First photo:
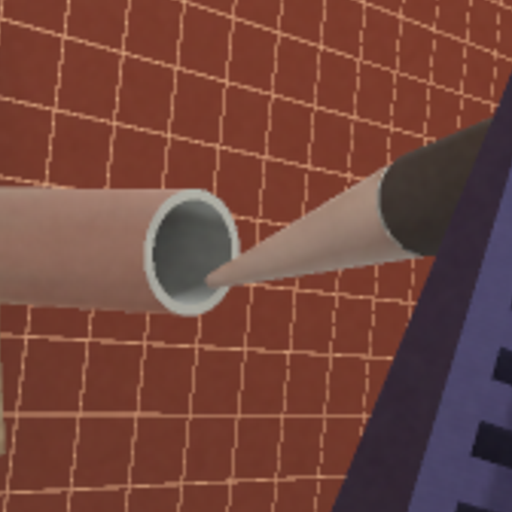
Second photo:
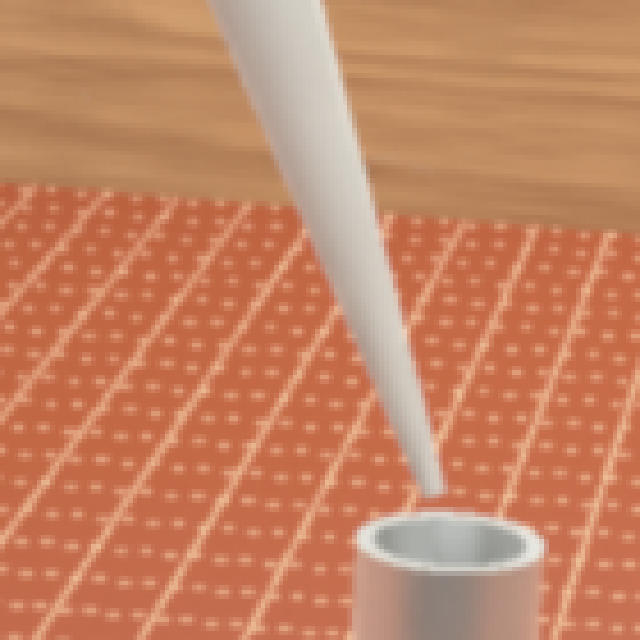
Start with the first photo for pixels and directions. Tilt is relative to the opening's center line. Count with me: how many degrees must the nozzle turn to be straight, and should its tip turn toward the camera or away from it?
23 degrees, toward the camera.
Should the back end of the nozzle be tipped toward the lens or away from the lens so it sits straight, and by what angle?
Away from the lens, 23°
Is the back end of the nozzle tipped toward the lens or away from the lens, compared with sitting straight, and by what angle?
Toward the lens, 23°
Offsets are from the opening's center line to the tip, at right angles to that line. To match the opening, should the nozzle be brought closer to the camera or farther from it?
Farther
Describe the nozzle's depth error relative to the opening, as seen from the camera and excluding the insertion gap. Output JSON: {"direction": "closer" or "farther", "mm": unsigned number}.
{"direction": "closer", "mm": 1.5}
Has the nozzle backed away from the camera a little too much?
No
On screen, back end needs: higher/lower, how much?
Lower, 10°
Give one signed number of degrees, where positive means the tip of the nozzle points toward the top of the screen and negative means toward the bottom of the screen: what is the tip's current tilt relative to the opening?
-10
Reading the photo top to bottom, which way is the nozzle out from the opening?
Toward the bottom
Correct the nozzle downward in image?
No
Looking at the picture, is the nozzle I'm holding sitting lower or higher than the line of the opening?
lower
